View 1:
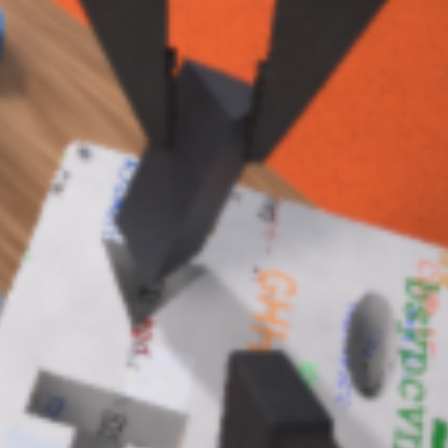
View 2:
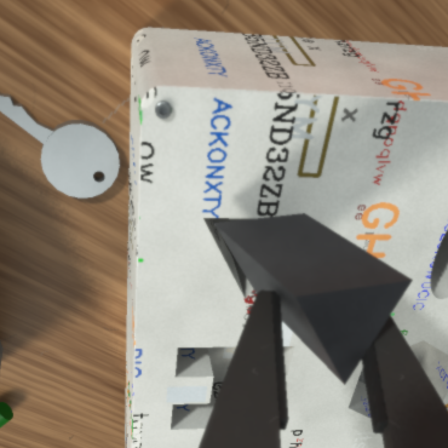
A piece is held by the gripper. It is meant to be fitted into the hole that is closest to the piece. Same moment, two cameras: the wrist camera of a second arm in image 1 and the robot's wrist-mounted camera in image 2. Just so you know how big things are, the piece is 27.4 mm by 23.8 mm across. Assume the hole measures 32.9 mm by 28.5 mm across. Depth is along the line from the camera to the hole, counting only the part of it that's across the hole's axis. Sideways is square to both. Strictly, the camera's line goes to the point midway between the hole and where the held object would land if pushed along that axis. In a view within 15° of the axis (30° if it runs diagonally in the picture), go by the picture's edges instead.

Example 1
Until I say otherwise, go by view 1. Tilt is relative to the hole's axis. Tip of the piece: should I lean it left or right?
Right.
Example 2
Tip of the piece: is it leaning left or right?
Left.
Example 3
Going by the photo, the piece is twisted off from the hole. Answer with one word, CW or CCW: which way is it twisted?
CCW
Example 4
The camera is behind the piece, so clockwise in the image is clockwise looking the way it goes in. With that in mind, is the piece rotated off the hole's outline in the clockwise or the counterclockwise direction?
It's rotated off in the counterclockwise direction.
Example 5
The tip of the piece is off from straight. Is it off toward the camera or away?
toward
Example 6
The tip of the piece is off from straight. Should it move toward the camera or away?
away
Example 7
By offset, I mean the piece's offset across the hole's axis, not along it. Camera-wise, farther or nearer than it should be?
Farther
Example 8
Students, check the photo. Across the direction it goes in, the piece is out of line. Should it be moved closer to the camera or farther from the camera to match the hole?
Closer
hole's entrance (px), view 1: (148, 277)
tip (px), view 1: (154, 253)
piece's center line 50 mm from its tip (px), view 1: (225, 106)
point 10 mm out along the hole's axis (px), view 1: (154, 255)
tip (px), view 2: (259, 245)
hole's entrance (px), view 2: (254, 247)
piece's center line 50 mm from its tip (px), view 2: (340, 313)
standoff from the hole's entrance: 0.0056 m
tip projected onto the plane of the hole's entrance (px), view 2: (255, 235)
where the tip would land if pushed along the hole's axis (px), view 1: (150, 266)
